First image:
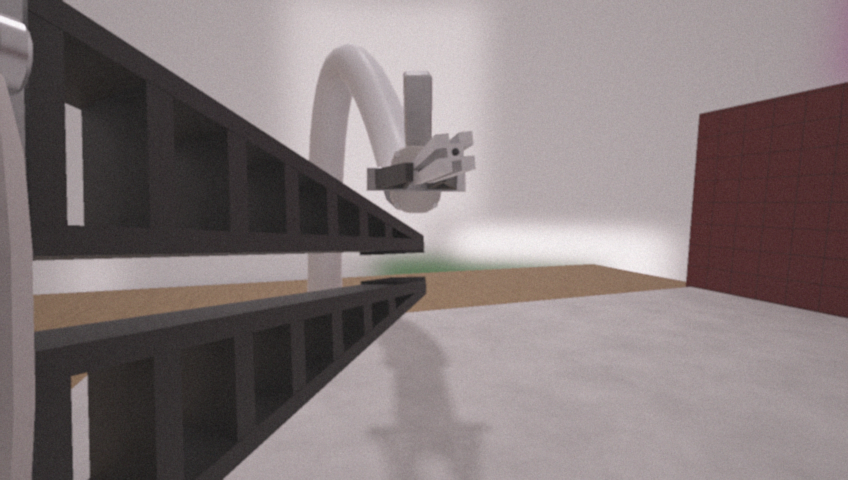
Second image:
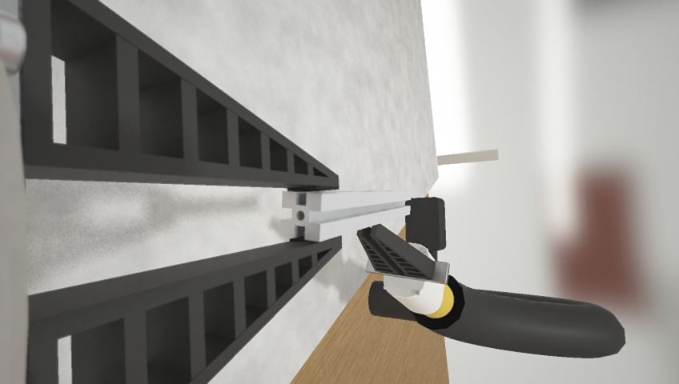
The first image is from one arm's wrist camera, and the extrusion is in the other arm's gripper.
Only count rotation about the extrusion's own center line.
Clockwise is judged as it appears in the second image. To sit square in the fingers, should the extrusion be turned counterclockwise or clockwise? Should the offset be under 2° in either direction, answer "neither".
counterclockwise
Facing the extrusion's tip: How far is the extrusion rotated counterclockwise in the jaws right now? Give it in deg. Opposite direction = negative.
6.8
